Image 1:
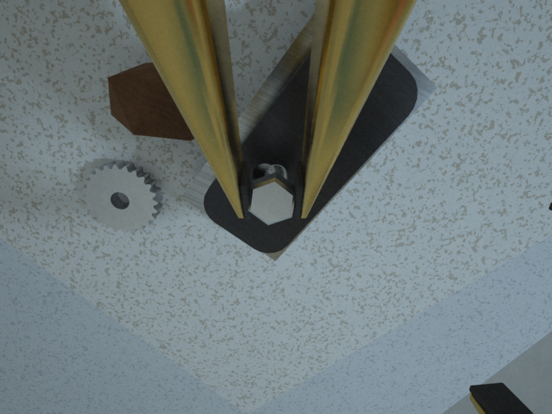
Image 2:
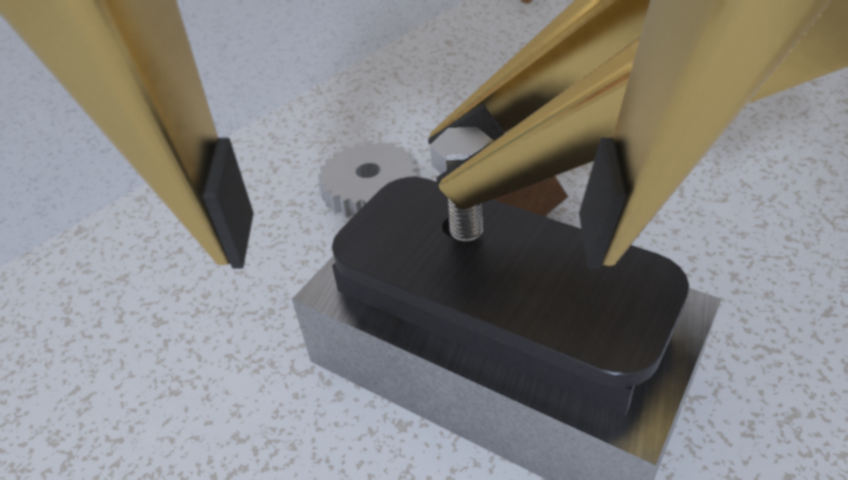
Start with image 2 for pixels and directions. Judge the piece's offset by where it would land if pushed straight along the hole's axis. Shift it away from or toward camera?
Away
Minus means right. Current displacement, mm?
-1.9 mm
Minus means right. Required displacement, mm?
1.9 mm
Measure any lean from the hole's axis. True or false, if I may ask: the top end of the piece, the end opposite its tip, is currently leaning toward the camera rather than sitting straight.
False
